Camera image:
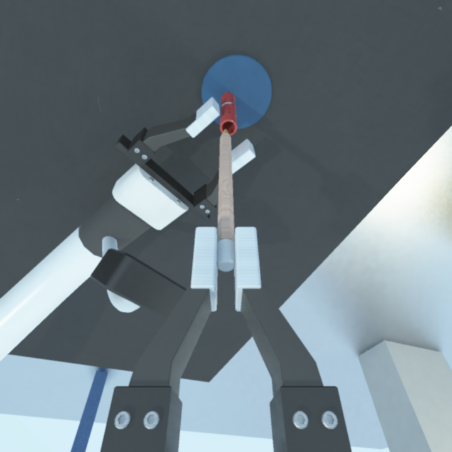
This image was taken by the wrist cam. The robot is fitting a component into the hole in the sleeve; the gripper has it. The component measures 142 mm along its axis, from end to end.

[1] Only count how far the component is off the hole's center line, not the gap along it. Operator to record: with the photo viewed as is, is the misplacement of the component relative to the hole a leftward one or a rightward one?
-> Leftward
